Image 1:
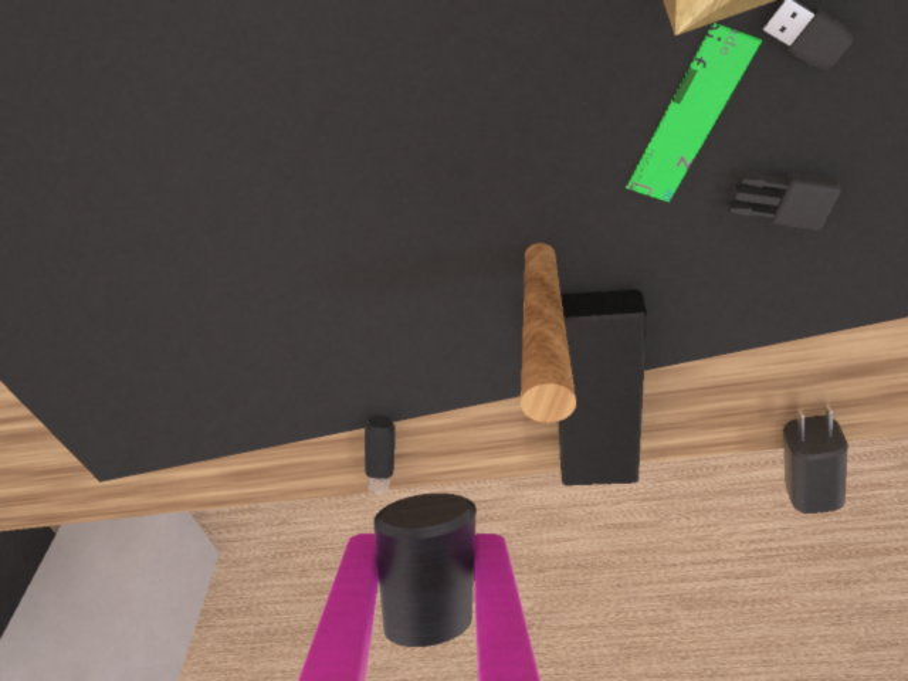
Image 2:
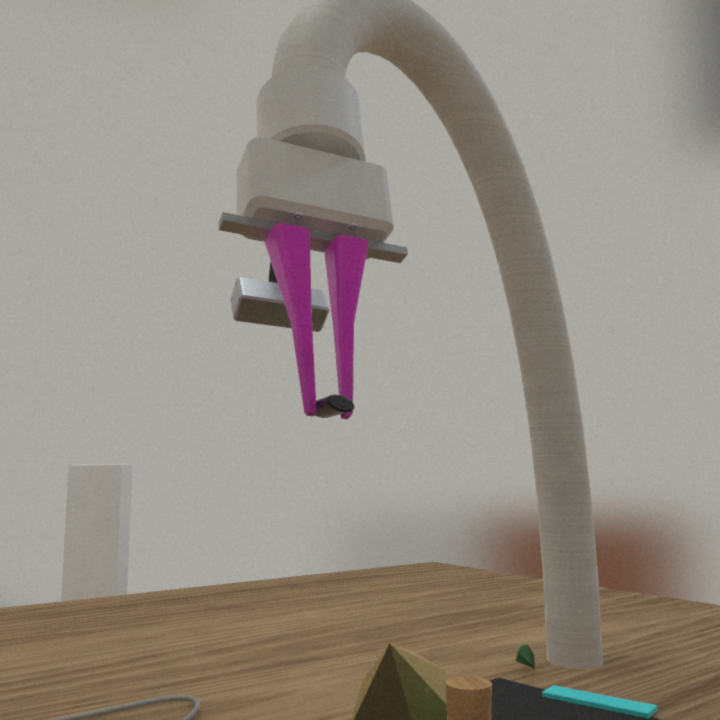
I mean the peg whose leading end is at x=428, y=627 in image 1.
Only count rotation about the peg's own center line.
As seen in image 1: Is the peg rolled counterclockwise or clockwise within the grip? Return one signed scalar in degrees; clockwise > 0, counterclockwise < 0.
-12

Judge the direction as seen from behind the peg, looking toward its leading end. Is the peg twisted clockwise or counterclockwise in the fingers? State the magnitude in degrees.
Counterclockwise, 12°

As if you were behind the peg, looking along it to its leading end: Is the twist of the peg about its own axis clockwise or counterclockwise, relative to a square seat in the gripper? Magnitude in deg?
Counterclockwise, 12°

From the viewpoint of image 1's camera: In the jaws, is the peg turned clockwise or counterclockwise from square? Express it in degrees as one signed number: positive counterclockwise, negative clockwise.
12
